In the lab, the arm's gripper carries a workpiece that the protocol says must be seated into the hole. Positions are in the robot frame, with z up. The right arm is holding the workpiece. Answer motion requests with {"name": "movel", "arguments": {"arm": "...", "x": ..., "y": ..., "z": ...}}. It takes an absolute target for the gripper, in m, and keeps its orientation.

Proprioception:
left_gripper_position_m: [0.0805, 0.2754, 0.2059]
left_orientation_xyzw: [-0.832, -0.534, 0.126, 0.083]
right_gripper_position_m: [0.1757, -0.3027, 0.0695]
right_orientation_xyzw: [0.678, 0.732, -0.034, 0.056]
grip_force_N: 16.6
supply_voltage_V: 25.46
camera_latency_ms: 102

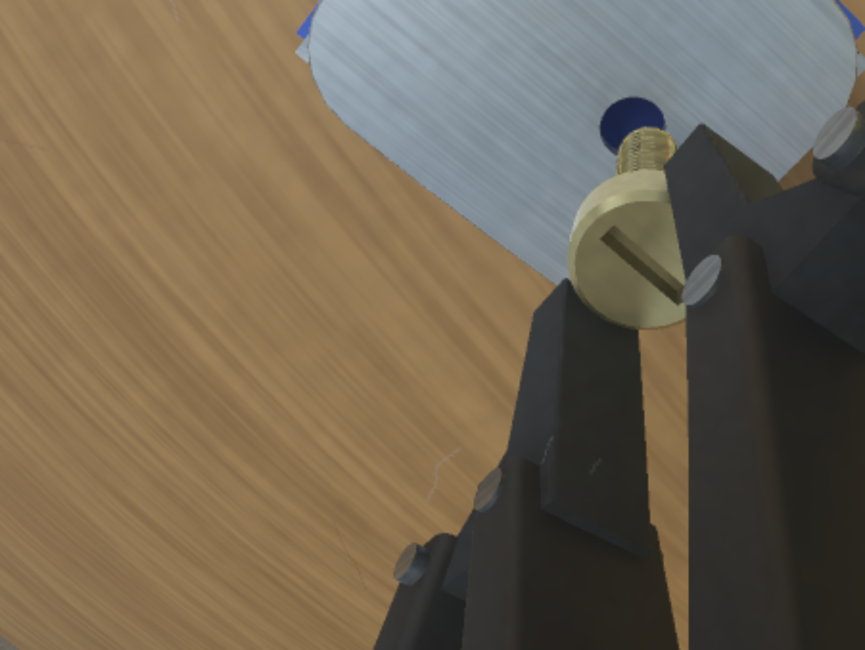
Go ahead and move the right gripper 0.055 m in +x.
{"name": "movel", "arguments": {"arm": "right", "x": 0.2307, "y": -0.3027, "z": 0.0695}}
